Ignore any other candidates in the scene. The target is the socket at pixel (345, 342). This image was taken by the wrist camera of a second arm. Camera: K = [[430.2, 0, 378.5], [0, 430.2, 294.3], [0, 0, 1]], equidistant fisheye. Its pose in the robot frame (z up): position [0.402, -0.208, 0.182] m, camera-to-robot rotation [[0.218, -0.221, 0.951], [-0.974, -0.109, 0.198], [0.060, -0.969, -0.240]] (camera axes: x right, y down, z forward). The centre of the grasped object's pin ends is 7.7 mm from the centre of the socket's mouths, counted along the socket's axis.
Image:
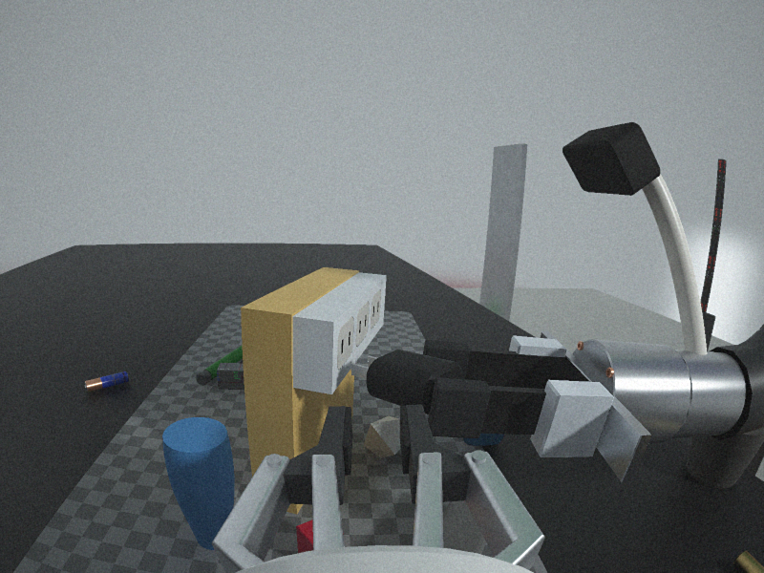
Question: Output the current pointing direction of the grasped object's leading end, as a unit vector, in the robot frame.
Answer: [0.48, 0.87, -0.11]
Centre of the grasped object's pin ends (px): (360,365)

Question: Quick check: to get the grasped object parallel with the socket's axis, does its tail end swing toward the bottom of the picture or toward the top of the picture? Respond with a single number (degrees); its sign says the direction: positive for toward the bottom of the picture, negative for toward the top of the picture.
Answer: -5

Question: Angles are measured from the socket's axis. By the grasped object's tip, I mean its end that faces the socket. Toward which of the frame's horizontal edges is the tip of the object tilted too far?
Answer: Toward the top edge

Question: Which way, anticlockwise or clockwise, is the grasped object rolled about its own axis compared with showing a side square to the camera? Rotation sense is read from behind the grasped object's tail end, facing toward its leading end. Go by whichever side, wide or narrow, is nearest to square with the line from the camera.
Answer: Anticlockwise

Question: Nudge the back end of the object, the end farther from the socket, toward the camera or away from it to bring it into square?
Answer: Away from it

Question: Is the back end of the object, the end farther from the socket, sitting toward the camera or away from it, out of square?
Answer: Toward the camera

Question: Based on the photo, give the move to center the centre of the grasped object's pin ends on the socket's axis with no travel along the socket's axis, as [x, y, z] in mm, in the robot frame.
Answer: [-1.5, 0.0, 12.0]

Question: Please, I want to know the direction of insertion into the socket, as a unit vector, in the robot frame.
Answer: [0.00, 1.00, 0.00]

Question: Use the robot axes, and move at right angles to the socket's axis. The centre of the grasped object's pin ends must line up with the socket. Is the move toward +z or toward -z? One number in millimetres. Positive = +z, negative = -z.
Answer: 12.0

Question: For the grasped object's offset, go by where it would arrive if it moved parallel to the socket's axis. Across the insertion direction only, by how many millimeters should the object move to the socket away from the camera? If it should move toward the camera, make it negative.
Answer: -6.0 mm

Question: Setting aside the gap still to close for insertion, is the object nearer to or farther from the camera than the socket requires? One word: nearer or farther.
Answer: farther
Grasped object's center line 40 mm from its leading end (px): (422,382)
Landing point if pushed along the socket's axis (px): (345,362)
